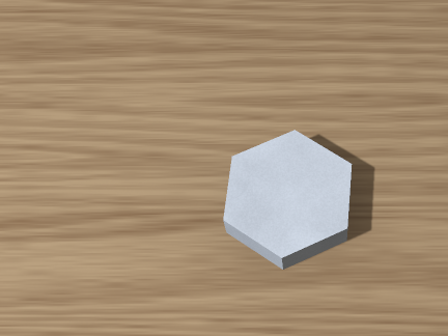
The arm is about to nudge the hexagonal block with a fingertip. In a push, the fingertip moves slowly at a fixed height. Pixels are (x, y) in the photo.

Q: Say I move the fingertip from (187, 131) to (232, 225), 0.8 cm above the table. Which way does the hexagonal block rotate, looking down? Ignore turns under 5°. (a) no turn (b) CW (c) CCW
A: c
